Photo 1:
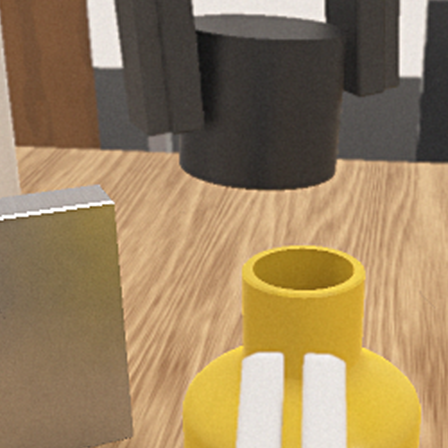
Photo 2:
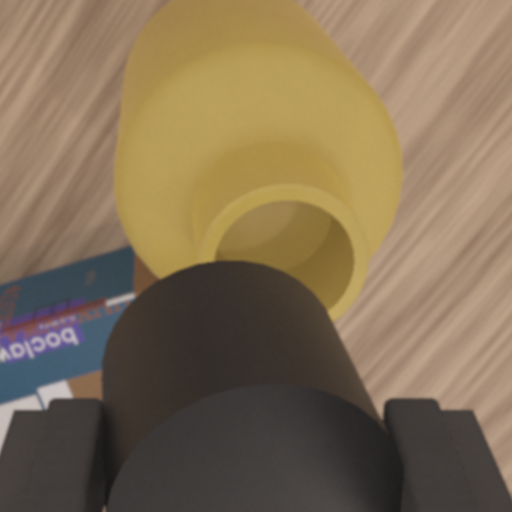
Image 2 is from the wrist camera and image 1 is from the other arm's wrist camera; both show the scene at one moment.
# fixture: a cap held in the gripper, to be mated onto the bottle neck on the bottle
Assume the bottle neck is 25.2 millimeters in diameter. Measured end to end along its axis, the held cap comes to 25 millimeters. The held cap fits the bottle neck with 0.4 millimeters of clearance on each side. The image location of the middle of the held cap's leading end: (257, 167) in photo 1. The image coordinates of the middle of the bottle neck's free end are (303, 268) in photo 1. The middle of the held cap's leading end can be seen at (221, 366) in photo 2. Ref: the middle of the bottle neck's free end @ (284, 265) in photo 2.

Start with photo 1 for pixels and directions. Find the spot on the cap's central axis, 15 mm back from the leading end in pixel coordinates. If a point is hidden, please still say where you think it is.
(261, 85)

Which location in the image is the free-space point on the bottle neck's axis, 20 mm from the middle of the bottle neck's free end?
(304, 173)

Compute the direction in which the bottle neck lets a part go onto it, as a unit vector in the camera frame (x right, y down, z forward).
[0.00, 0.89, 0.45]

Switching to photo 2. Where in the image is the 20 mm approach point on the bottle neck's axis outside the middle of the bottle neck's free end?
(306, 338)

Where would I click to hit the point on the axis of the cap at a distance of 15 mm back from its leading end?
(241, 445)

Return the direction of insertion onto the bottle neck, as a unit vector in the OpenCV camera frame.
[-0.06, -0.34, 0.94]

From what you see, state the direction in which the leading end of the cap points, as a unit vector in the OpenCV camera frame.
[-0.13, -0.34, 0.93]

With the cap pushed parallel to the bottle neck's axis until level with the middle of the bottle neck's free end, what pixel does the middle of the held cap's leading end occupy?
(210, 276)

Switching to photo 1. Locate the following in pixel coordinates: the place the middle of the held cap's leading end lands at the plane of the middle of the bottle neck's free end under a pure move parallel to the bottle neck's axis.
(258, 281)

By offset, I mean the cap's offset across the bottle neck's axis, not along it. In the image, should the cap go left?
No

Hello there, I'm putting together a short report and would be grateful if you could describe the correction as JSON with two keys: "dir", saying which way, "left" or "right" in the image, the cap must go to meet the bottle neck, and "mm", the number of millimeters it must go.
{"dir": "right", "mm": 9}

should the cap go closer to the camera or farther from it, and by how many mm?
farther from the camera, 6 mm

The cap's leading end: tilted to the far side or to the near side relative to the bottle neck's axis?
near side

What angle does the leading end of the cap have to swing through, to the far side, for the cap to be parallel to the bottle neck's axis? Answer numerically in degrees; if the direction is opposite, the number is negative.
2
